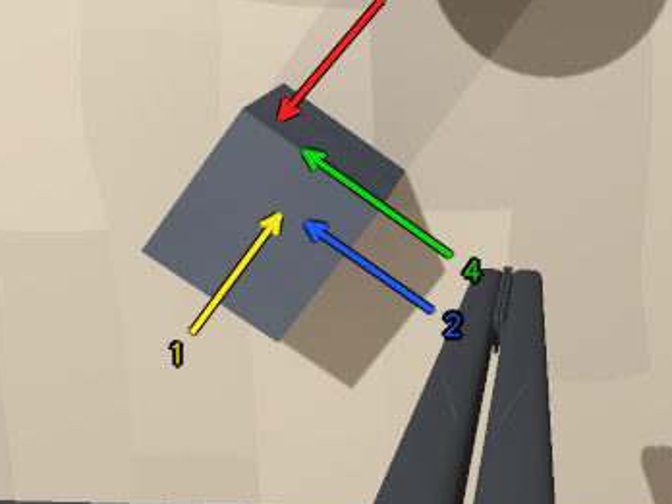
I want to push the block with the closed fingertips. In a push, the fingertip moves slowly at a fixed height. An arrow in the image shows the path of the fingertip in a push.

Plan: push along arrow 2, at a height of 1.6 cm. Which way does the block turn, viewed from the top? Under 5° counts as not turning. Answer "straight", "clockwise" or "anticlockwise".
straight
